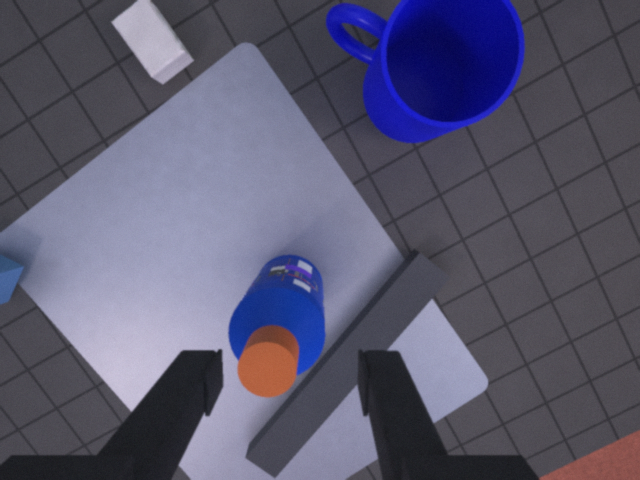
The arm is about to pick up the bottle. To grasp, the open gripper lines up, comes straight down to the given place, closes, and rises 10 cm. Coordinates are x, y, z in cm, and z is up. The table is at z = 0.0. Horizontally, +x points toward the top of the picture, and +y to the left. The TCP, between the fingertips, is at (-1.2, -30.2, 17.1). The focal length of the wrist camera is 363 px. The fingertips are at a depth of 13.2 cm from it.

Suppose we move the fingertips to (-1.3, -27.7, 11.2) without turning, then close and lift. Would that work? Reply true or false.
false

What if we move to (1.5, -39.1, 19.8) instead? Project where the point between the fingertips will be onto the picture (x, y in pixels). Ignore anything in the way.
(600, 326)

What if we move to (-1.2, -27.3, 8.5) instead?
(253, 295)

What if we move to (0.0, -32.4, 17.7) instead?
(353, 343)

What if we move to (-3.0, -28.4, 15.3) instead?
(251, 386)
